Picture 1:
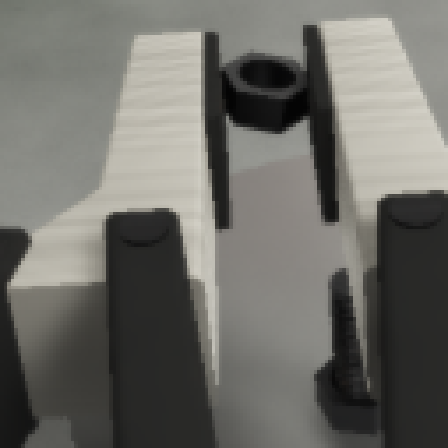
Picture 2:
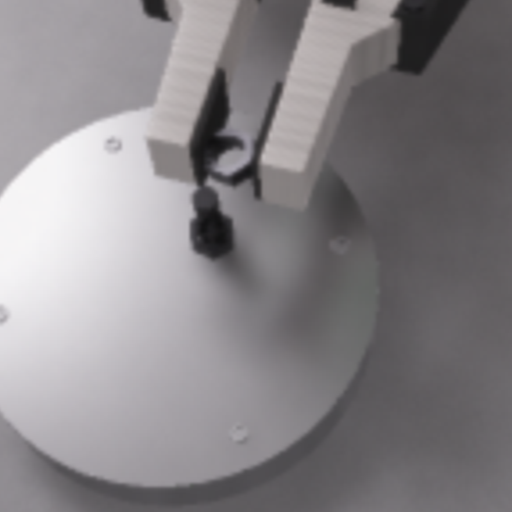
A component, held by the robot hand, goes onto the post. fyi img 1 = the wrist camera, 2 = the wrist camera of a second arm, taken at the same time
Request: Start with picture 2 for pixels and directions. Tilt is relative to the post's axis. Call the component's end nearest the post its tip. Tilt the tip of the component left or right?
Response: Left
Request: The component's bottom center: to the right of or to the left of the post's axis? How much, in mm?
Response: right, 7 mm
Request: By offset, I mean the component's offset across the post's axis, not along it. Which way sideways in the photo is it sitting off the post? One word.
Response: right
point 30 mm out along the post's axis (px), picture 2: [190, 124]
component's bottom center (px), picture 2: [234, 164]
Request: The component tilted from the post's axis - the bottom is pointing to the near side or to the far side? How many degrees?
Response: near side, 4°
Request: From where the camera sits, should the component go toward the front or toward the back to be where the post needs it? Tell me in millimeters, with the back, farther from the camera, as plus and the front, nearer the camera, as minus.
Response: +7 mm
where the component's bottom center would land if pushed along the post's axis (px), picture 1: [275, 268]
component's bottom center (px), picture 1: [262, 110]
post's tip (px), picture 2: [204, 196]
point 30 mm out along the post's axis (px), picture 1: [342, 78]
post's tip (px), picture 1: [351, 281]
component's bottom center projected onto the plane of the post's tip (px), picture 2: [242, 219]
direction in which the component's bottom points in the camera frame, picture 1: [-0.06, 0.90, 0.43]
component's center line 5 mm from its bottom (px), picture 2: [228, 150]
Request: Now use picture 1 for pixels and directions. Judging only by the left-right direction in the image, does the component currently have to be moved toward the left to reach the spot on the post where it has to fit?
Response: No
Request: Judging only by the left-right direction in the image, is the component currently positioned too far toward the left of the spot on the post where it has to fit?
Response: Yes
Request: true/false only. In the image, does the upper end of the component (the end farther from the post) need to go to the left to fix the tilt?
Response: true
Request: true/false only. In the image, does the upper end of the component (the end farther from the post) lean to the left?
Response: false
